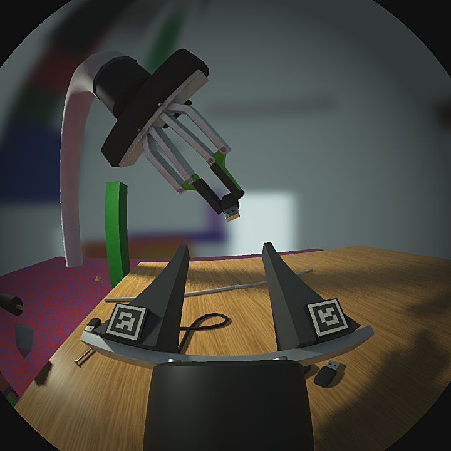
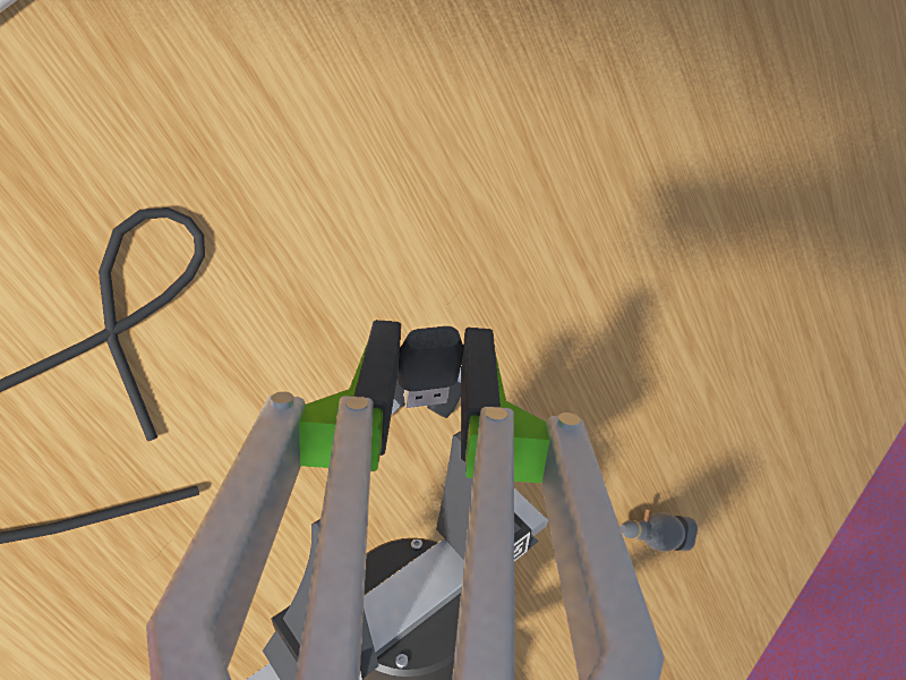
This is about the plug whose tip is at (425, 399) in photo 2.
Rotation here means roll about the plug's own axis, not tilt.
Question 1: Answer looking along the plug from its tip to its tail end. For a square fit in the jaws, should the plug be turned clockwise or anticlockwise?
anticlockwise

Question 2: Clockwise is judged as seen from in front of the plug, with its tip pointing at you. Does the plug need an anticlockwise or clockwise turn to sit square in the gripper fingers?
anticlockwise

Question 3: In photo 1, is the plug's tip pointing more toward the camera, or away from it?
toward
